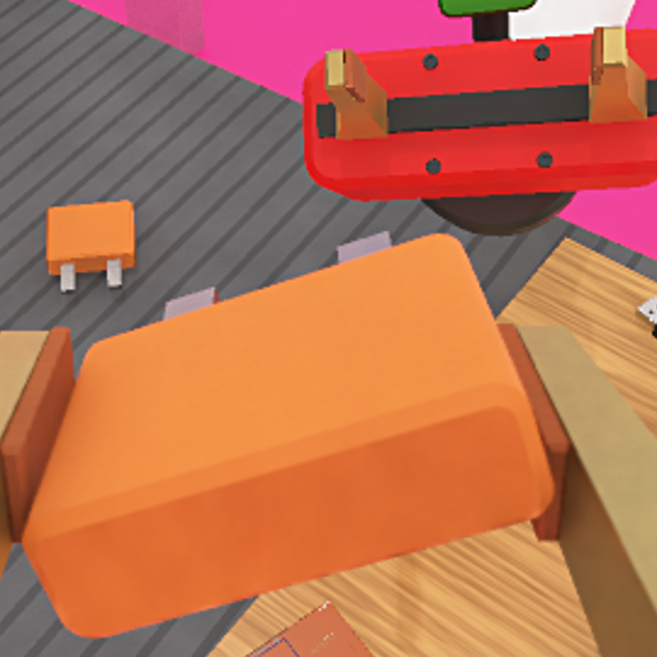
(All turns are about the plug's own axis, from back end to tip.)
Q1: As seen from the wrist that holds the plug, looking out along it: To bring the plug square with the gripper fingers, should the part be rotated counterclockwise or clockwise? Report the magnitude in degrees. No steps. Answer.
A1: Clockwise, 19°
